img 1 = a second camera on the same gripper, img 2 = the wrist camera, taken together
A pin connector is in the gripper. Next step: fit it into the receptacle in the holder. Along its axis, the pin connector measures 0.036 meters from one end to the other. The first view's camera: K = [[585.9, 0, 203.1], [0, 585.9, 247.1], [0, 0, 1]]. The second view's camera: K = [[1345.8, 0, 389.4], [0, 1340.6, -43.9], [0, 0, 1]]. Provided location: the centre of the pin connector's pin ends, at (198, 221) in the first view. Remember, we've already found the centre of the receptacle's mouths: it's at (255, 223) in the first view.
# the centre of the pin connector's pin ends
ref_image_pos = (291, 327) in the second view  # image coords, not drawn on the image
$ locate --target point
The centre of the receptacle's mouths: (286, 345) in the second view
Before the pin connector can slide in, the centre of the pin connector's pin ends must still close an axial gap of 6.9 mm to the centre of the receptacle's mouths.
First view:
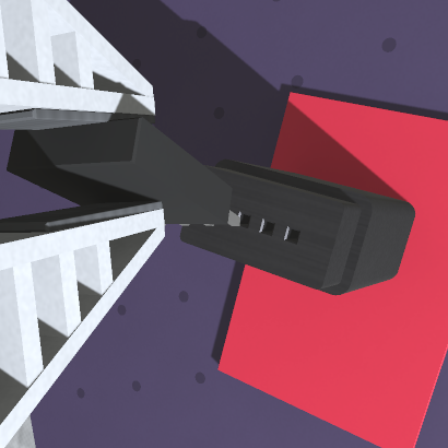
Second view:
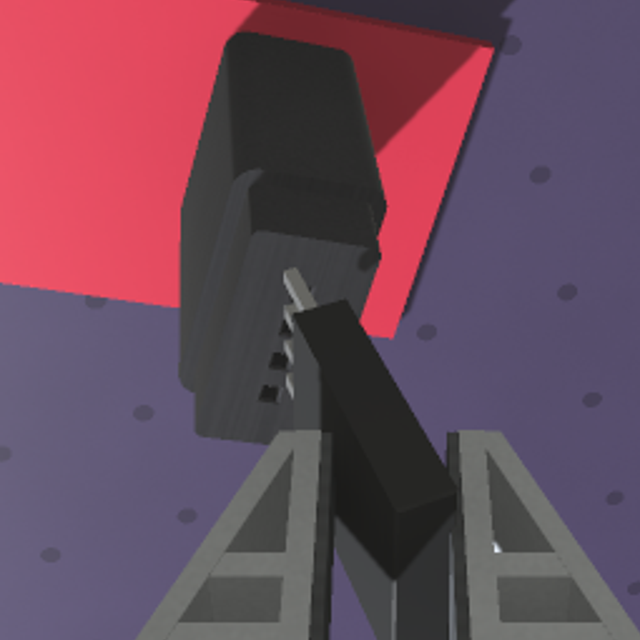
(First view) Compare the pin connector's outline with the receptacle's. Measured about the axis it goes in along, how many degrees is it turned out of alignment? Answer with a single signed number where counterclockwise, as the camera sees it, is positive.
+16.0 degrees

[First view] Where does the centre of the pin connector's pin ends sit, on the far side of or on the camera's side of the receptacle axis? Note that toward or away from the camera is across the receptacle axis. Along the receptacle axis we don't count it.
far side

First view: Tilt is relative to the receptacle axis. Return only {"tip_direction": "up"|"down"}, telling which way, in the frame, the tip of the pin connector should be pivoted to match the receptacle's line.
{"tip_direction": "up"}

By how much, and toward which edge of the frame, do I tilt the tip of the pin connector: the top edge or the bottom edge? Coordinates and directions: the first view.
15.5° toward the top edge

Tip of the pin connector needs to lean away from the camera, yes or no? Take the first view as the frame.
No

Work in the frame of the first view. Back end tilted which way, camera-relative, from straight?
Toward the camera.
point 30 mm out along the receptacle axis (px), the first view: (161, 222)
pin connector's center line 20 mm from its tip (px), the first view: (138, 185)
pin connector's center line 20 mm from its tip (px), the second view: (357, 454)
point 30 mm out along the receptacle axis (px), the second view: (305, 542)
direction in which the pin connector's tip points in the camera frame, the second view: [-0.39, -0.42, 0.82]
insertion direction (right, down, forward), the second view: [-0.14, -0.40, 0.91]
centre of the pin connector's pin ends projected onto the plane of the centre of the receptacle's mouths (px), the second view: (287, 289)
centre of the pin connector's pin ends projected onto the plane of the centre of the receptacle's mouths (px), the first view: (217, 222)

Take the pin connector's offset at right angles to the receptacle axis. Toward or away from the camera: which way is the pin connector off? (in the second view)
Toward the camera

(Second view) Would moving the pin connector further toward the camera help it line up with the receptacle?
No
